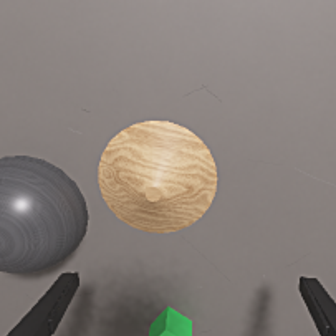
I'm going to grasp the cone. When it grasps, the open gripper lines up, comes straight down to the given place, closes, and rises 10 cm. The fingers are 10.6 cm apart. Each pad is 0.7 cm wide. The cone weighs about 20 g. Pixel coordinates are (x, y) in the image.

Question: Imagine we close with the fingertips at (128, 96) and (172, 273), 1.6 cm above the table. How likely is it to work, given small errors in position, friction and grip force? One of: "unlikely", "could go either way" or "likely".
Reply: unlikely
